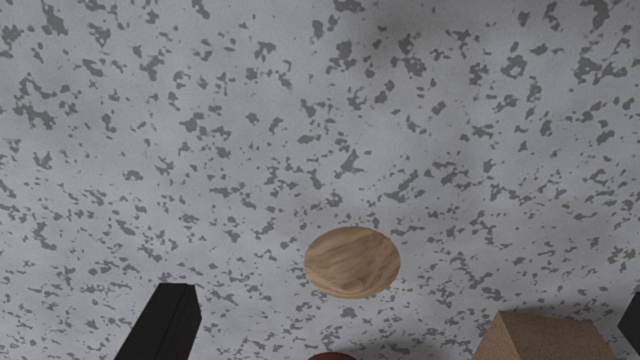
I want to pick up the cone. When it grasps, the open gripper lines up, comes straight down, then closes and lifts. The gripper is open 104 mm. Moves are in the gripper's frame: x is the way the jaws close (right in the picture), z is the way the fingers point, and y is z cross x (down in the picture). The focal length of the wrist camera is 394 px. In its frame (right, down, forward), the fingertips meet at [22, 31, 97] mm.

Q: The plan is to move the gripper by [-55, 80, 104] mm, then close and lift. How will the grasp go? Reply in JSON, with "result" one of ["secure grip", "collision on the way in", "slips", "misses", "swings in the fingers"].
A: {"result": "collision on the way in"}

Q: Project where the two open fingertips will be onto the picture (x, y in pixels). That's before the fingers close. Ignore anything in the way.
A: [179, 259] and [358, 261]

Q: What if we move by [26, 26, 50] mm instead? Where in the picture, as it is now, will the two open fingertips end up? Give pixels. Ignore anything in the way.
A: [311, 252] and [582, 256]

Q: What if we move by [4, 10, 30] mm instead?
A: [243, 251] and [565, 256]
